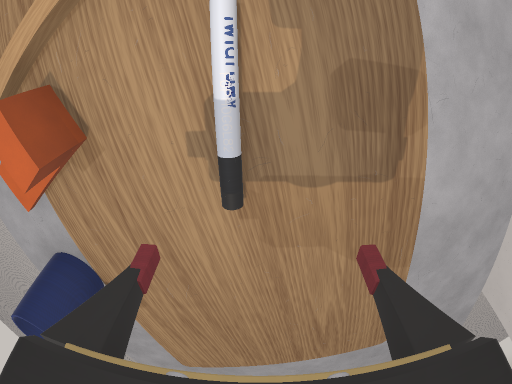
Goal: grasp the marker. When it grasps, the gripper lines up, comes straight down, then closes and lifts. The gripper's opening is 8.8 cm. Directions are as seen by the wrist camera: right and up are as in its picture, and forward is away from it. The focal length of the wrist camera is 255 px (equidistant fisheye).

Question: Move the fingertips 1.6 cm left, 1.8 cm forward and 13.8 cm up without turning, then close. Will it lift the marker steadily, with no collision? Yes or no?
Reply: Yes
